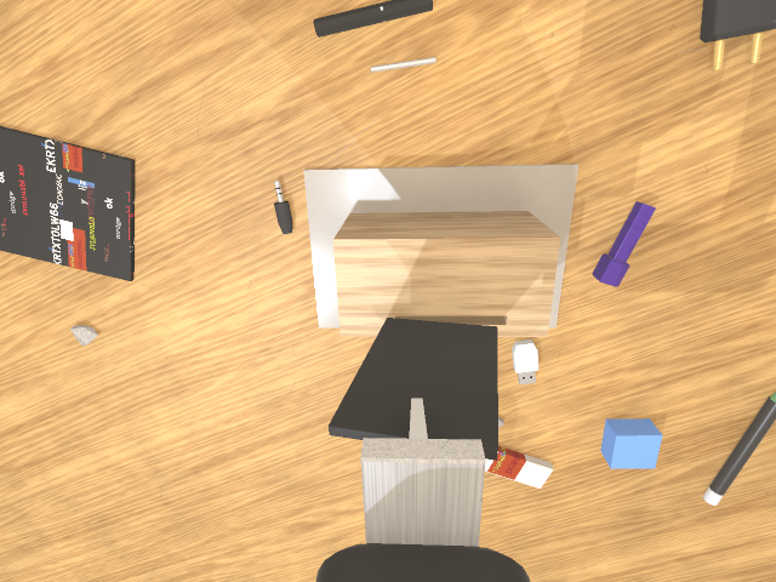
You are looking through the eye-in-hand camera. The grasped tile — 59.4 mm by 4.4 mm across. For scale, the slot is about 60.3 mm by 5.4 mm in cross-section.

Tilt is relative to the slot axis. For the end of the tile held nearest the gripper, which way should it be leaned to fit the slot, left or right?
right
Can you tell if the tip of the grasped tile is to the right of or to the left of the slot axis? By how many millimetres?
Left, 5.7 mm
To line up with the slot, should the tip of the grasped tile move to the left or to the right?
Right
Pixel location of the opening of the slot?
(450, 320)
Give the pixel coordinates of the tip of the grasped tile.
(440, 325)
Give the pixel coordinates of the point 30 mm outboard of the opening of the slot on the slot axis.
(456, 348)
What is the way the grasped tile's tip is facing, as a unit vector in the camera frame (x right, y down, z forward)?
[0.23, -0.38, 0.90]
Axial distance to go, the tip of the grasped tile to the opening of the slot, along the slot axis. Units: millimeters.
5.5 mm
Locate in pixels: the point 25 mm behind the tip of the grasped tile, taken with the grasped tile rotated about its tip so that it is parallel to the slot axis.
(444, 348)
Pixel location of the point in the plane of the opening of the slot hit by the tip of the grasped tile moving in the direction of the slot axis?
(440, 320)
